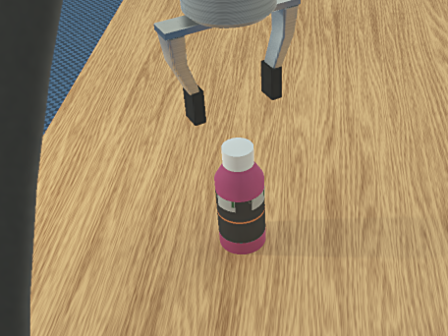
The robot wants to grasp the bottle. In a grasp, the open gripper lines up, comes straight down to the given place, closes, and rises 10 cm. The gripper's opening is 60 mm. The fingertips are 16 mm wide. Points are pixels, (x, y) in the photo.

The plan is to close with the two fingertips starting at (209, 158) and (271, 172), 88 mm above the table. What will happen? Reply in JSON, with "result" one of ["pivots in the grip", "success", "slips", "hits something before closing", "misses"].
{"result": "success"}
